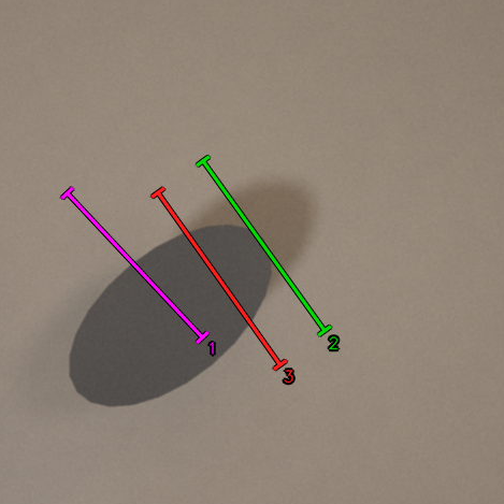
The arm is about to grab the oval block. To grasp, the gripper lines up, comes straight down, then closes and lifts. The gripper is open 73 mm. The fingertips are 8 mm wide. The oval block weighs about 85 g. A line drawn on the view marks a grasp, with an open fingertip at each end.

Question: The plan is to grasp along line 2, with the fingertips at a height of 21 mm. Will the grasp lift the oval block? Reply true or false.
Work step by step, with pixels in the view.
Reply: Open fingertips: [203, 160] and [324, 330]
Way in: clear.
The fingers overlap it by 20 mm from their tips.
They only catch its edge, so the first finger pushes it aside.
Answer: false
